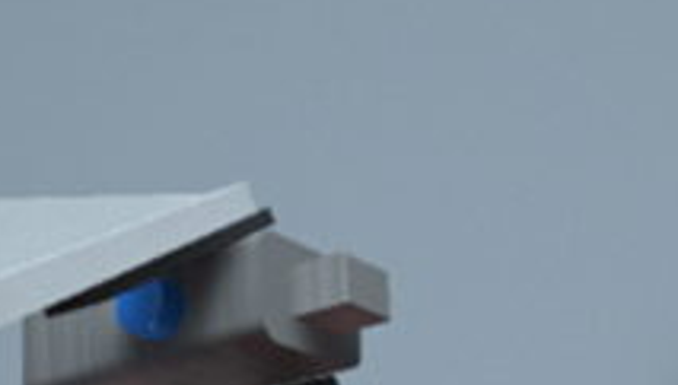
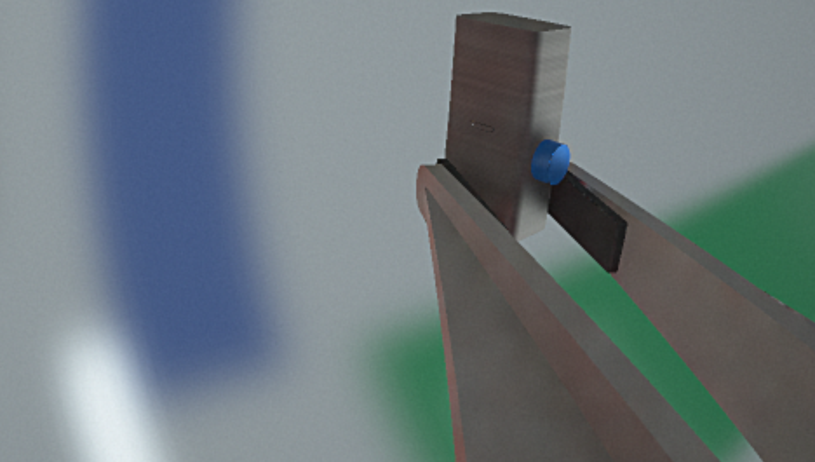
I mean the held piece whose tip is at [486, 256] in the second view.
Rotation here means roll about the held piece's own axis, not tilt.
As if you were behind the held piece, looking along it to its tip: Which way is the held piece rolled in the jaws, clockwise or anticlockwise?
anticlockwise

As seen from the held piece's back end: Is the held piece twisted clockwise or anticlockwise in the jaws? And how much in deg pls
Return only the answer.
anticlockwise, 32 degrees

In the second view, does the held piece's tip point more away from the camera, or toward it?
away
